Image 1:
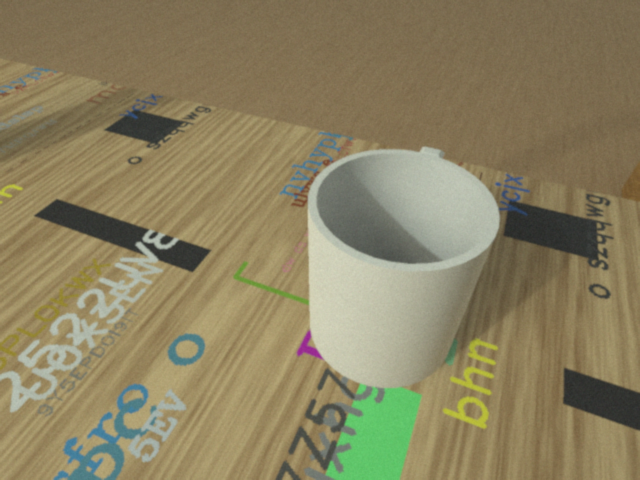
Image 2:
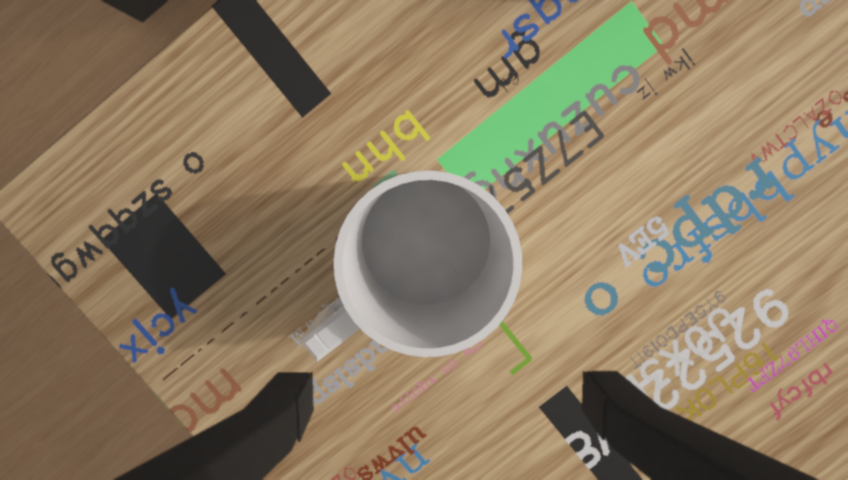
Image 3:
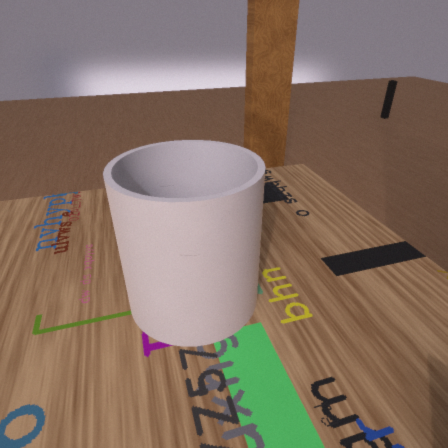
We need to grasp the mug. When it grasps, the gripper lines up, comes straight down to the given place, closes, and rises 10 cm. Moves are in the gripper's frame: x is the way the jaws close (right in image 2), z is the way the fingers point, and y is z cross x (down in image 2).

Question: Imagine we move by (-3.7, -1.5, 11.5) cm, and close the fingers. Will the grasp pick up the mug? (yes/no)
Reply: yes

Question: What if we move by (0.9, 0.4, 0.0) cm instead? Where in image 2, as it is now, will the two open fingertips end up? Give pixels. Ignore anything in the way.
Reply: (346, 404) and (614, 403)

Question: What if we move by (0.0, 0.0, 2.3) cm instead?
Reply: (327, 362) and (560, 361)
